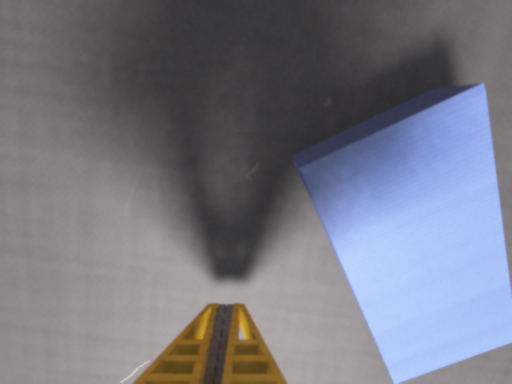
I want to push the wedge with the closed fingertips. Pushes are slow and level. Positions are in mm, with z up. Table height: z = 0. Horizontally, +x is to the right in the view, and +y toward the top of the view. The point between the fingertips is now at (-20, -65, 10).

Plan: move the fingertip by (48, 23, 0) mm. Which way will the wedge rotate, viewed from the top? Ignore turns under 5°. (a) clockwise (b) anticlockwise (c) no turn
c
